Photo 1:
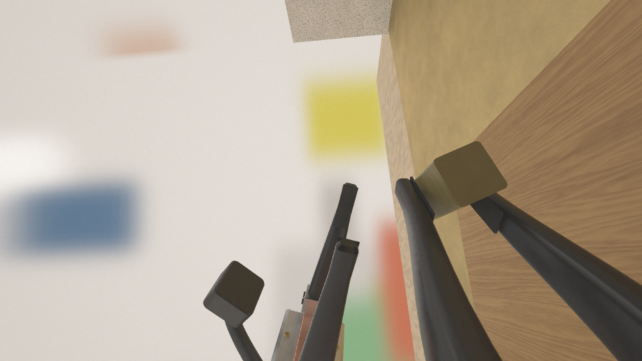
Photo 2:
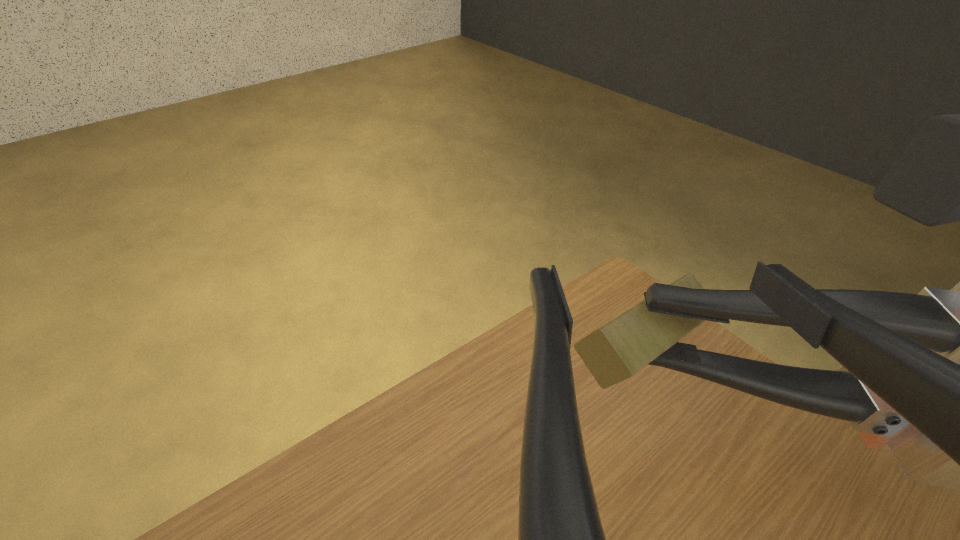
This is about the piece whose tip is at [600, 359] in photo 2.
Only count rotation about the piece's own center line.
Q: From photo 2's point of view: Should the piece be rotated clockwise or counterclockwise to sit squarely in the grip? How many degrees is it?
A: 22.9 degrees counterclockwise
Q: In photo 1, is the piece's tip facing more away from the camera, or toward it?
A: away
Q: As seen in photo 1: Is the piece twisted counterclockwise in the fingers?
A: yes
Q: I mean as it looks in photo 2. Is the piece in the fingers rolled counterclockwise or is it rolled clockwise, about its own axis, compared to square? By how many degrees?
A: 22.9 degrees clockwise
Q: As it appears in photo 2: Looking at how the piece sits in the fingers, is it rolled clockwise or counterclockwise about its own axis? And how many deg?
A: 22.9 degrees clockwise
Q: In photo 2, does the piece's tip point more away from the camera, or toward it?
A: toward
